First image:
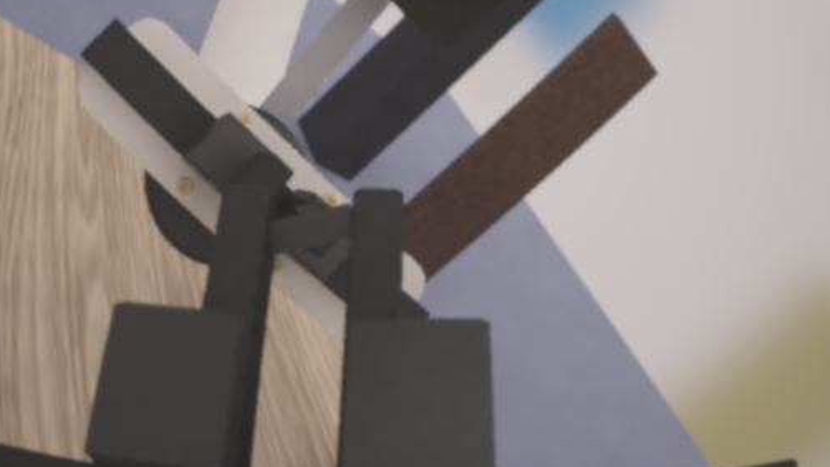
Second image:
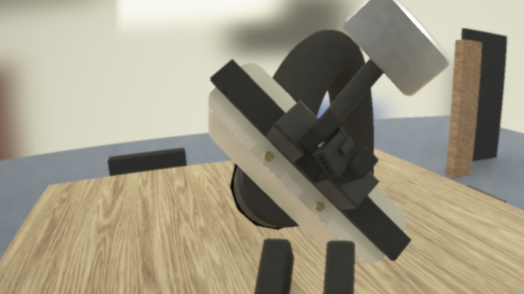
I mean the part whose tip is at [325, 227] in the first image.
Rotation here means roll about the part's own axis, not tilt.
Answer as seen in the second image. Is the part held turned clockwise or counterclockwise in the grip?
clockwise

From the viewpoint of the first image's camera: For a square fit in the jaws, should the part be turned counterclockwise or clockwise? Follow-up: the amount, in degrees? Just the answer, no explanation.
15 degrees clockwise

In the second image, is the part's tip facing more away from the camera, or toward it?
toward

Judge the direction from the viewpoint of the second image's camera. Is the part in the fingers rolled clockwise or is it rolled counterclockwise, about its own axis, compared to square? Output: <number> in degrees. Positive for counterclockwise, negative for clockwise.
-15
